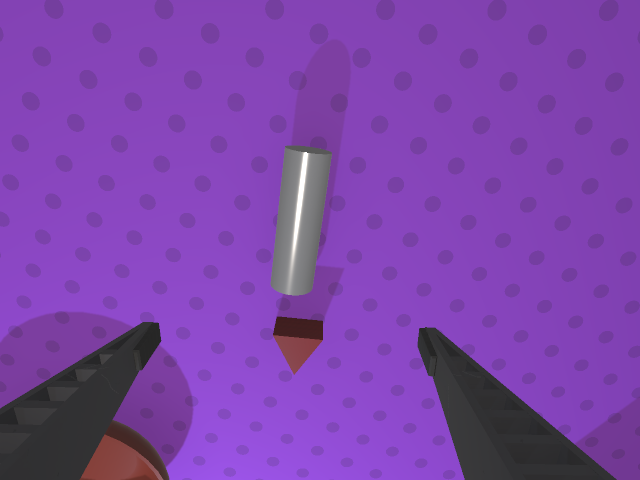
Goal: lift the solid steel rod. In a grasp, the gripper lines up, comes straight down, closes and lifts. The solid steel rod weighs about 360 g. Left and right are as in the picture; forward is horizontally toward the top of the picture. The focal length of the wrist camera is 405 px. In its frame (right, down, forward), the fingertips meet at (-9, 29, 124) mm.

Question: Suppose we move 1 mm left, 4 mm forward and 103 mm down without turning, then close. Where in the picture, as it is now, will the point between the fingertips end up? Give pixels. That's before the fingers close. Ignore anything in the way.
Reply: (303, 222)

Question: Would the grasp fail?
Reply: Yes.

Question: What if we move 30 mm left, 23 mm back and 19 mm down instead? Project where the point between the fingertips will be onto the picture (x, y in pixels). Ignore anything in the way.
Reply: (215, 359)

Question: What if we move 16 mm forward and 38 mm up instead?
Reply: (272, 371)

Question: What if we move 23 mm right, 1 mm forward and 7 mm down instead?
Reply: (362, 319)
